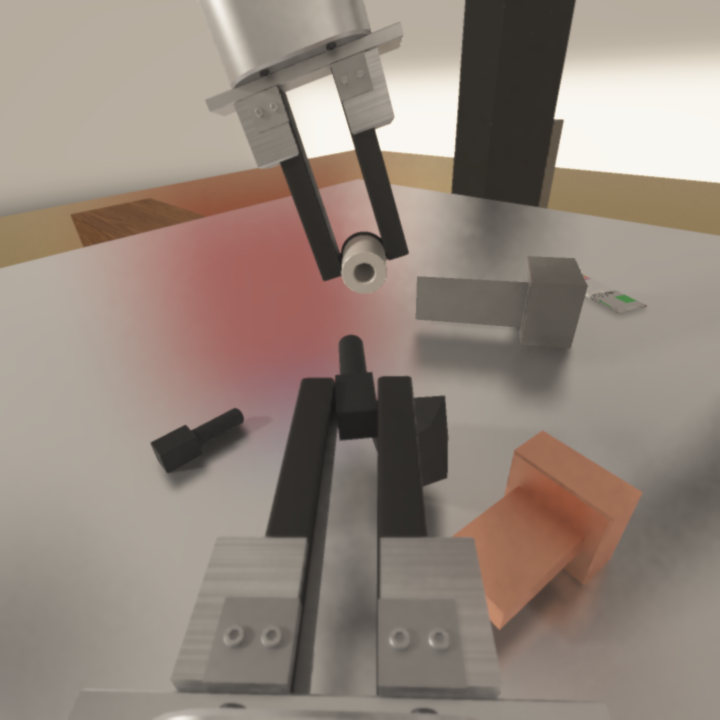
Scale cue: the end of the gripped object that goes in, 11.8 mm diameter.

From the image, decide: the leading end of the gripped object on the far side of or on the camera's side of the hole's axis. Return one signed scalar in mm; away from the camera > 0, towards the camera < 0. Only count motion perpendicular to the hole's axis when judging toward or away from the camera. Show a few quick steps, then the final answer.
Tip at [350, 343], hole at [364, 273]
Gap along the axis ≈ 59.9 mm
Pushed straight in, it lands at [352, 286]
Its miss has a component of 12.7 px away from the camera
Scale that way ≈ 1.58 px/mm
Offset = 12.7 / 1.58 = 8.0 mm
Answer: +8.0

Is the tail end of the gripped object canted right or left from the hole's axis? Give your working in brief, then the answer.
Tip at [350, 343]
50 mm back along its center line: [357, 416]
If it were straight, that would be at [348, 416]
The difference has a component of 9.0 px right
At about 2.63 px/mm, that's 9.0 / 2.63 = 3.4 mm
Its tail end leans asin(3.4 / 50) = 4° that way, so its tip points left
Answer: right
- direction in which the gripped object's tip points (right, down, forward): [-0.07, -0.59, 0.81]
